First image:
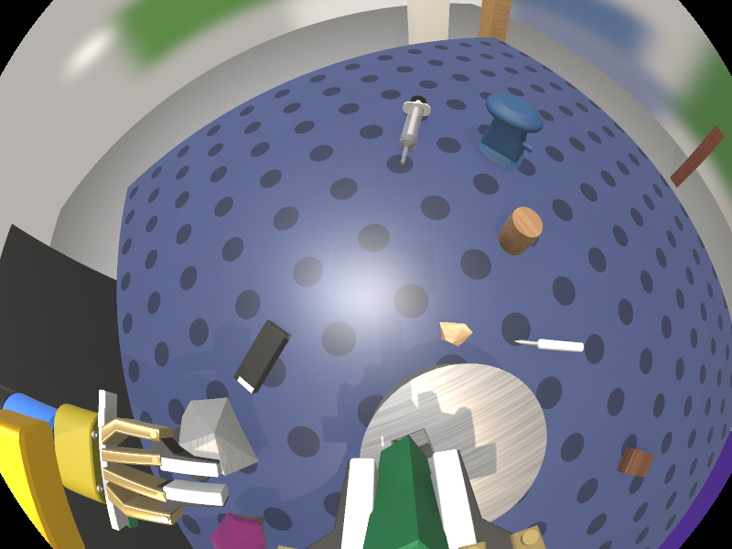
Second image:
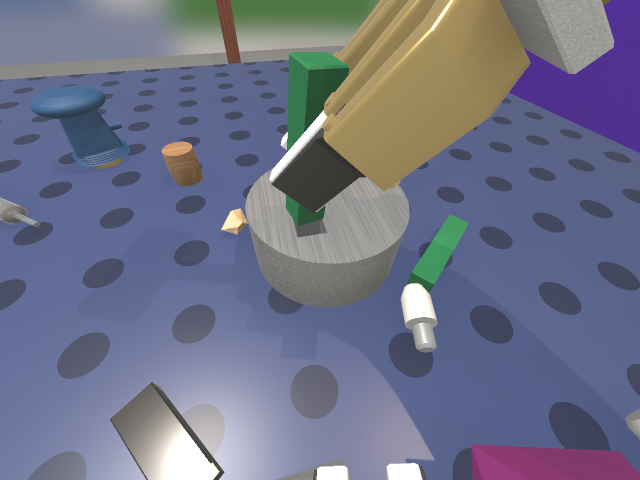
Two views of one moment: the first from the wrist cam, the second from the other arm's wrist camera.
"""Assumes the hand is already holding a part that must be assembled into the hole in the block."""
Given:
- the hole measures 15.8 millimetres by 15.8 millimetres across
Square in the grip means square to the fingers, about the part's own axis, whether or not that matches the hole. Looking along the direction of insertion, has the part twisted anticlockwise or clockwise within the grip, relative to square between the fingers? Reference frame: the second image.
anticlockwise

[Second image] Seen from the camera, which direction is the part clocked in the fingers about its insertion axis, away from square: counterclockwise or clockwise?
counterclockwise

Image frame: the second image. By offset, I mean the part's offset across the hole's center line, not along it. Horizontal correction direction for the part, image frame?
right

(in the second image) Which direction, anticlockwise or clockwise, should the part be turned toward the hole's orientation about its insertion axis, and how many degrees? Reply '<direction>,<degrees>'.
clockwise,14

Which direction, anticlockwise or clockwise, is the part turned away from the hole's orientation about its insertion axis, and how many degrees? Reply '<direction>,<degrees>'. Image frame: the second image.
anticlockwise,14

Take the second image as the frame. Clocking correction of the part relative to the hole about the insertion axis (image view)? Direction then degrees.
CW 14 deg

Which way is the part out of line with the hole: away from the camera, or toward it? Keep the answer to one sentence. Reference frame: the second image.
It is out of line toward the camera.

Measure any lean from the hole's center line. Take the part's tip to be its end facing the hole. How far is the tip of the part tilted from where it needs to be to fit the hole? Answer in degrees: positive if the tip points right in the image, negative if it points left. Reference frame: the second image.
-5°

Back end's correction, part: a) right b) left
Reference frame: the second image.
b

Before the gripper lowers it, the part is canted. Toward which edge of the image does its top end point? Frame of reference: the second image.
Right
